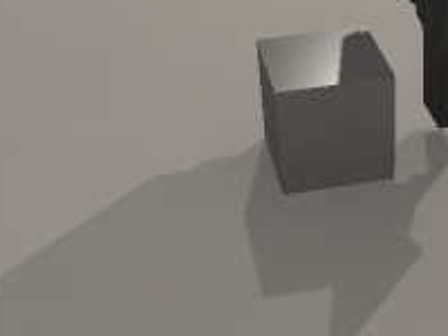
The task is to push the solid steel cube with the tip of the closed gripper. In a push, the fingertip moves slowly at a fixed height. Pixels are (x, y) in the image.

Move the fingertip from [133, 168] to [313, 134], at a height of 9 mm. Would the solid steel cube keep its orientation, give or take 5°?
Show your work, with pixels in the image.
In the image, it goes mostly right.
The center of mass is at [325, 108]. Projected to the push's height, it's at [326, 132].
The push's line passes through the center of mass.
Pushing right, through the center of mass, slides it with almost no turn.
Answer: Yes.
